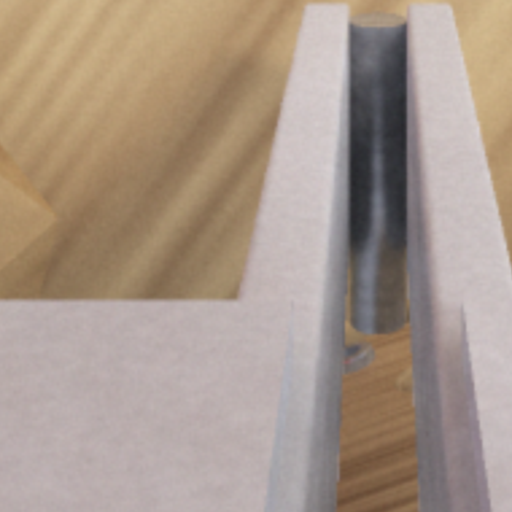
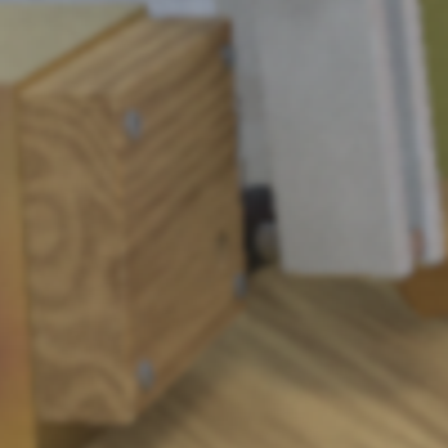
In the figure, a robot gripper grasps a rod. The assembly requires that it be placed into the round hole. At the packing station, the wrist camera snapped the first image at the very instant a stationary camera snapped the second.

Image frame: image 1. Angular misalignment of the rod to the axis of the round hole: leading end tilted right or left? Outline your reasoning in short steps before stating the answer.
Leading end at (377, 320)
20 mm back along its center line: (377, 110)
If it were straight, that would be at (298, 119)
The difference has a component of 76.5 px right
At about 11.33 px/mm, that's 76.5 / 11.33 = 6.8 mm
Its rear end leans asin(6.8 / 20) = 20° that way, so its leading end points left
So: left
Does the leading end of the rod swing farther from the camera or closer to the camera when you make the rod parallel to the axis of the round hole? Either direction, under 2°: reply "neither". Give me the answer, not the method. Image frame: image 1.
closer
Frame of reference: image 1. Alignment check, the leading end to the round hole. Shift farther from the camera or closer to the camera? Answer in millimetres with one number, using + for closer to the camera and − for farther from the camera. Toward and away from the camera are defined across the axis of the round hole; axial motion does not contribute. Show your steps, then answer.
Image 1: leading end at (377, 320), round hole at (425, 374)
Image 2: leading end at (266, 240), round hole at (222, 249)
Let g be the gap along the axis, d the offset away from image 1's camera, and s the offset to the right in image 1
s ≈ -2.2 mm
In image 1 it looks 5.8 mm out along the axis: 0.91 g + 0.41 d = 5.8
In image 2 it looks -1.6 mm across the axis (down is positive): 0.92 d + 0.38 s = -1.6
Solving: g = 6.7 mm, d = -0.8 mm
So: -0.8
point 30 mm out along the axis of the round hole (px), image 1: (308, 75)
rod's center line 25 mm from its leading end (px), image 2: (400, 243)
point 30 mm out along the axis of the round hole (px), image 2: (409, 252)
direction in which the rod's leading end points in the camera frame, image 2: [-0.83, 0.00, 0.55]
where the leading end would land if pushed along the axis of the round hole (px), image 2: (225, 239)
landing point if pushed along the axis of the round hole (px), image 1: (403, 386)
